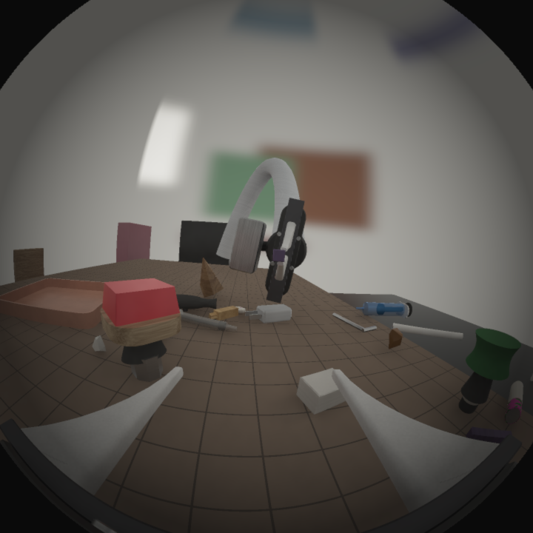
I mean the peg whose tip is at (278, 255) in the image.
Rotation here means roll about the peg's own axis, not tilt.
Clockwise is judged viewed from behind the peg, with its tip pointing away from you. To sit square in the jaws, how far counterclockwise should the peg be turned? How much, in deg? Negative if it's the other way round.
9
